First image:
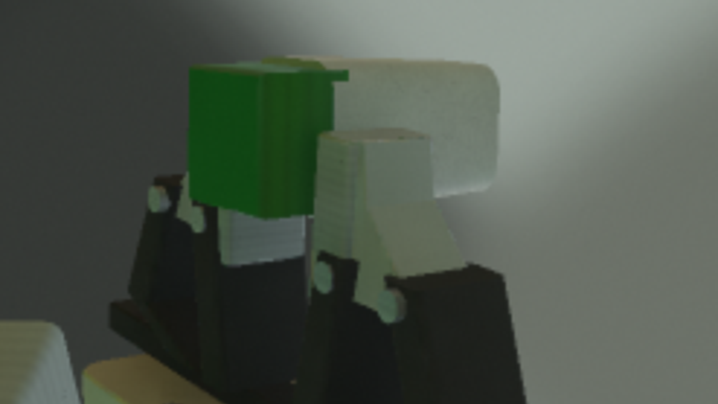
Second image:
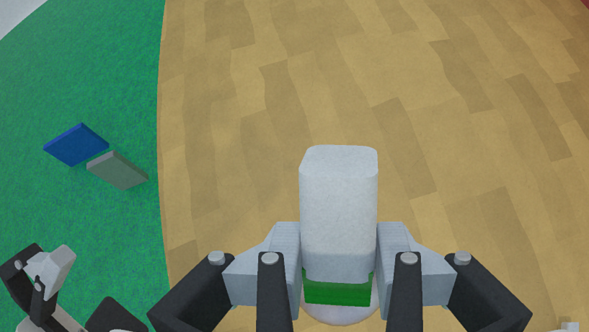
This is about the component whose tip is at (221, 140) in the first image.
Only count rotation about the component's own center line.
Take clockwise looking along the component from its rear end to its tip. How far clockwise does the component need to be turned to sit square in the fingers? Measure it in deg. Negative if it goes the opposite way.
-5
